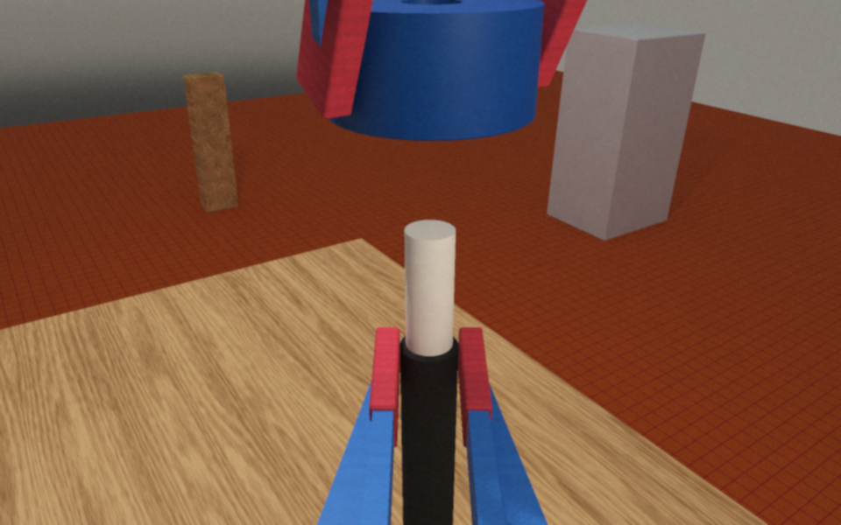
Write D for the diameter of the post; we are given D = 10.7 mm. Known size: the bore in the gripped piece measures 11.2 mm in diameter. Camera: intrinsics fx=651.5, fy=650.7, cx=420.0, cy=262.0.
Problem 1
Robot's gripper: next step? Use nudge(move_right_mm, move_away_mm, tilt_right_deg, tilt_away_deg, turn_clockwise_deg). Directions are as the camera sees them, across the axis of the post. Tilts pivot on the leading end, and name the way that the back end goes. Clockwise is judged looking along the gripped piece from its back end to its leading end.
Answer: nudge(0.0, 0.0, 0, 0, 0)
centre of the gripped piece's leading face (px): (430, 112)
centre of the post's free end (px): (430, 229)
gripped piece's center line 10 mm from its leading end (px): (431, 59)
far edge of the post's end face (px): (430, 219)
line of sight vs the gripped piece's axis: 76°
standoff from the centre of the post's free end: 24.6 mm
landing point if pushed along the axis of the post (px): (430, 229)
